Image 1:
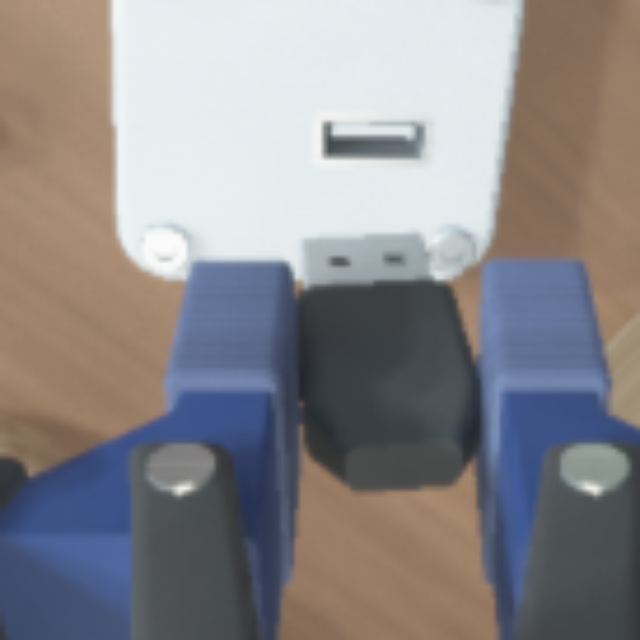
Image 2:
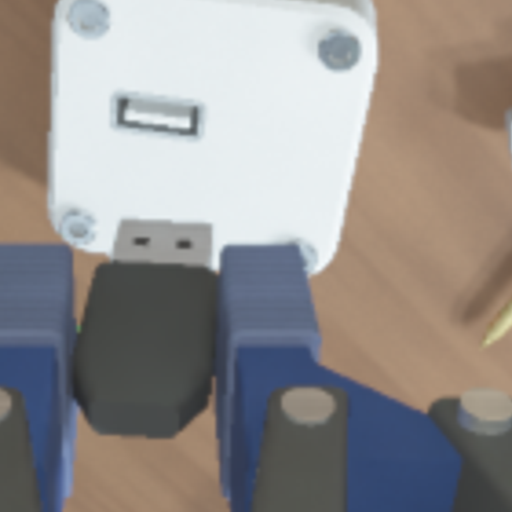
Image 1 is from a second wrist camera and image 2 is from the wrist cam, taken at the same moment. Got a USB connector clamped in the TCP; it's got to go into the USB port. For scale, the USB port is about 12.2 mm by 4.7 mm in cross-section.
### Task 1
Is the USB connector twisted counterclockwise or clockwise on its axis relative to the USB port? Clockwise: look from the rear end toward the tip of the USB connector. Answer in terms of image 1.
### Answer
Counterclockwise
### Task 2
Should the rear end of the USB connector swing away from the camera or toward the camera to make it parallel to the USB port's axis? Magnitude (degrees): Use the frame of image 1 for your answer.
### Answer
0 degrees
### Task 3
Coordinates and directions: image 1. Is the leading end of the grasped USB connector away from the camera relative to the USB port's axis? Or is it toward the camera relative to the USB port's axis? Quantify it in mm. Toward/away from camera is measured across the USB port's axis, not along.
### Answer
2.5 mm toward
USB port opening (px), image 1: (373, 140)
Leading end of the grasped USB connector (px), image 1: (361, 254)
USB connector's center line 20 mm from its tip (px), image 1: (382, 359)
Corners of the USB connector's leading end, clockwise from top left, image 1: (300, 236), (421, 230), (421, 270), (301, 277)
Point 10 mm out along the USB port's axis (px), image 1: (384, 175)
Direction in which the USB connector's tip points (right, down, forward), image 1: [-0.11, -0.56, 0.82]
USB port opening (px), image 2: (157, 116)
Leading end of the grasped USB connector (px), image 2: (166, 234)
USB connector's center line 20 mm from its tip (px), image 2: (150, 327)
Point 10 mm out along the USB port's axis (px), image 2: (148, 147)
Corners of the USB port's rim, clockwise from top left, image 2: (117, 96), (200, 107), (196, 136), (115, 125)
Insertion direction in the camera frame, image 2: [0.13, -0.61, 0.78]
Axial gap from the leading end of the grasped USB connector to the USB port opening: 30.8 mm
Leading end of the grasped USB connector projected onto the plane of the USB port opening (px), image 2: (191, 126)
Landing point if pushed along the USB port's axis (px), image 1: (330, 131)
